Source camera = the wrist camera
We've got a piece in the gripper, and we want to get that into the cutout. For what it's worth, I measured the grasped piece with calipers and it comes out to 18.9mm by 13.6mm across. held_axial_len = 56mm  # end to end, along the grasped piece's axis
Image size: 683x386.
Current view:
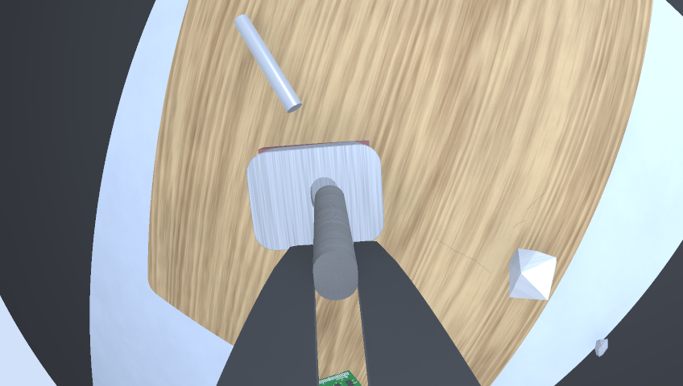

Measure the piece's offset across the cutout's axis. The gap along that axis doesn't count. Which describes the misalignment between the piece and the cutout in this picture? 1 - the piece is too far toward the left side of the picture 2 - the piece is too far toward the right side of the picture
2
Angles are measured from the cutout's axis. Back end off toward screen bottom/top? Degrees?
Toward screen bottom, 11°
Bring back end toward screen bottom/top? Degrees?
Toward screen top, 11°
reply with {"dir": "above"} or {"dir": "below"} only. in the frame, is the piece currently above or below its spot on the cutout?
{"dir": "above"}
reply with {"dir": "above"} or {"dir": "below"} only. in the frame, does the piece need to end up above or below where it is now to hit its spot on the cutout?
{"dir": "below"}
